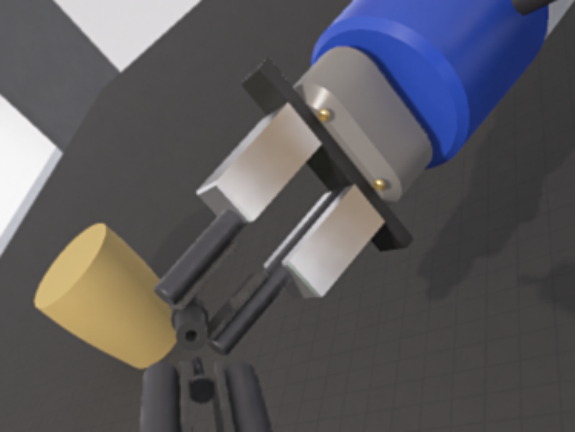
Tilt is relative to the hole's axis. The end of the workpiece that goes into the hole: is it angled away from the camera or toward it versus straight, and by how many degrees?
Away from the camera, 6°

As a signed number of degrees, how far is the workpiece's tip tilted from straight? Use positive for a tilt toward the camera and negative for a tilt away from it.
-6°

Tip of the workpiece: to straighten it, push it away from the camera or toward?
Toward

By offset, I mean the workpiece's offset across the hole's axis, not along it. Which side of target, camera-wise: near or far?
Near.
